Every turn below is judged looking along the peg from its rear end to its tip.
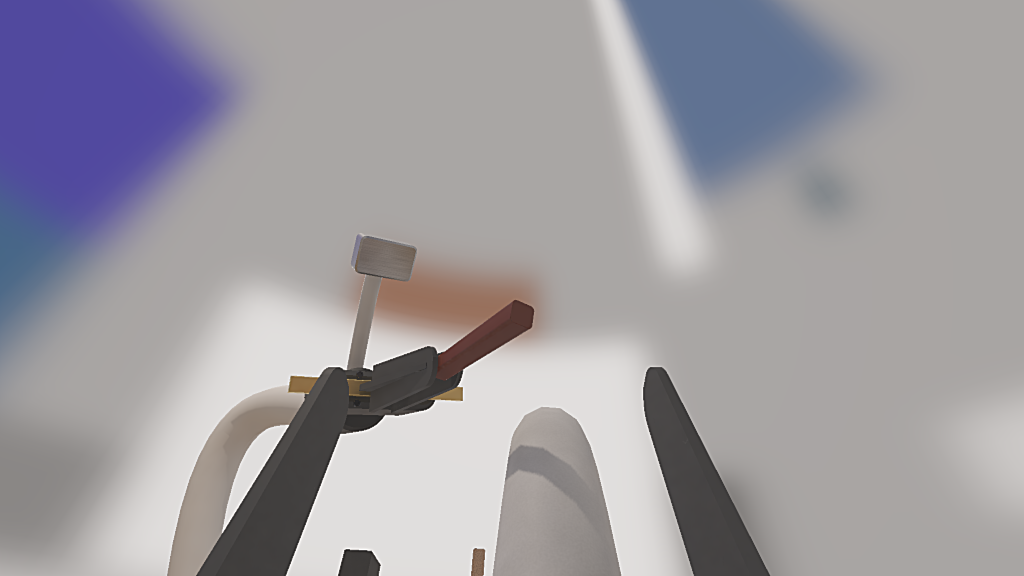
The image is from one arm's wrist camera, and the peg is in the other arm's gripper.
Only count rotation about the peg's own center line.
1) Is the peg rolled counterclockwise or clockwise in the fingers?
counterclockwise
